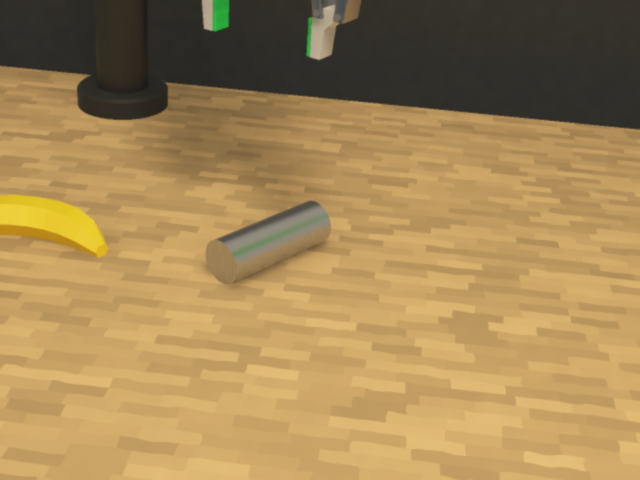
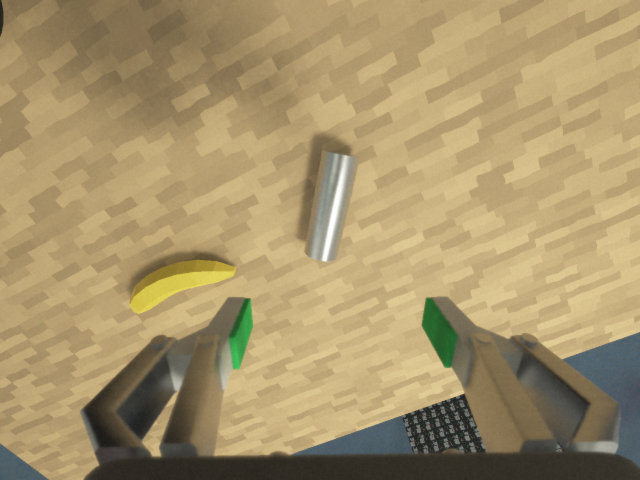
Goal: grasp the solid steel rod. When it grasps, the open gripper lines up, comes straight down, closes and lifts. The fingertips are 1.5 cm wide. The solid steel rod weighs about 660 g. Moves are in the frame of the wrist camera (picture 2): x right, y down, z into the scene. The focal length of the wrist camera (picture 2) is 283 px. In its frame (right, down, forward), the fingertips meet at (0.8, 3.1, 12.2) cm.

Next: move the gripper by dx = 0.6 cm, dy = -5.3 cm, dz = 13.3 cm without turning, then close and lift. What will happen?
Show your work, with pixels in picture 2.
Open fingertips: (293, 215) and (375, 216)
Their height above the table: 2.7 cm
Way in: clear.
The fingers overlap it by 0.6 cm from their tips.
They meet a corner or a slope.
That's too steep for friction to hold.
Answer: It slips out of the fingers as they lift.

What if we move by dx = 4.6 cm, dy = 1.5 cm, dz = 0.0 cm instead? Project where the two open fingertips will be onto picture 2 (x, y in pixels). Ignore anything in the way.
(358, 346) and (528, 345)

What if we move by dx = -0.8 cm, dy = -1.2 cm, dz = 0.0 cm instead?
(233, 283) and (404, 282)
